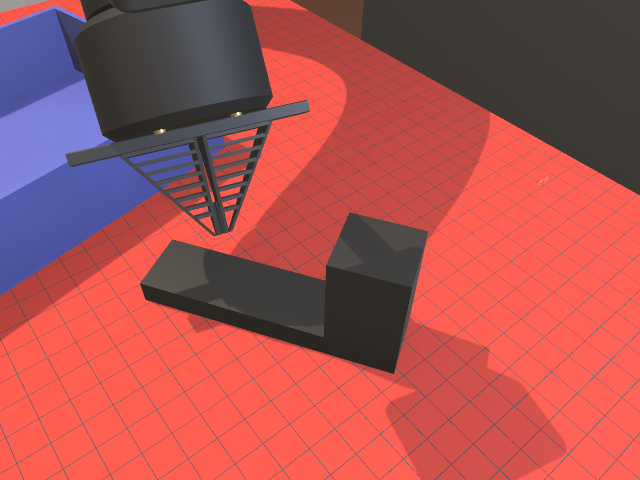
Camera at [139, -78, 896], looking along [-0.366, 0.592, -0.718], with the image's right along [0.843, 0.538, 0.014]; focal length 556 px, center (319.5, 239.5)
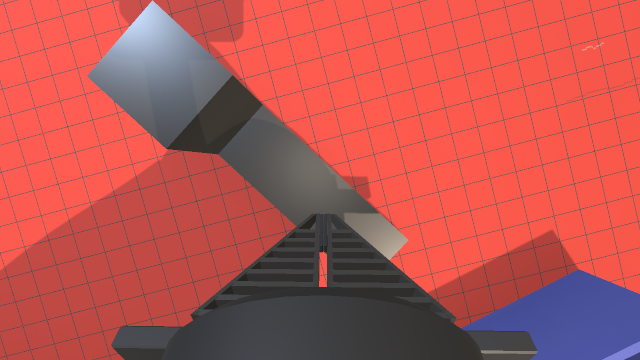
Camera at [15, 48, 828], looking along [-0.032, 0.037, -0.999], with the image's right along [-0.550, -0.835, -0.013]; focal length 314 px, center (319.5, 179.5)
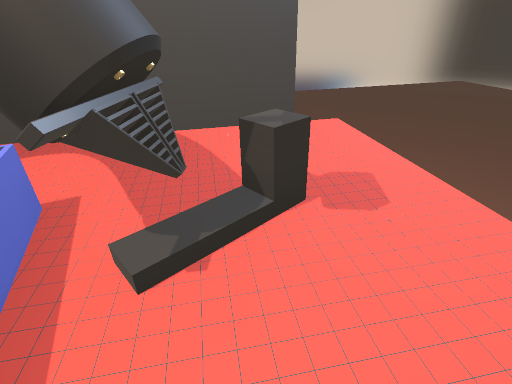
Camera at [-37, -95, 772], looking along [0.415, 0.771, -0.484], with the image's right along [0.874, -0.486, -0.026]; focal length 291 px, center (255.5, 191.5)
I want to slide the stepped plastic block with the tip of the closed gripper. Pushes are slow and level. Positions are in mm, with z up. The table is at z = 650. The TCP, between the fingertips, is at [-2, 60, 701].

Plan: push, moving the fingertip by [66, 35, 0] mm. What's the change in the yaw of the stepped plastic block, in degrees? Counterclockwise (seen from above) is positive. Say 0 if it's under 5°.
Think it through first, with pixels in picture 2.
The push goes from [323, 217] to [161, 129].
In picture 2, it goes mostly left.
The center of mass is at [245, 137]. Projected to the push's height, it's at [229, 131].
The push's line passes below the center of mass.
Pushing left, below the center of mass, turns it clockwise.
Answer: -14
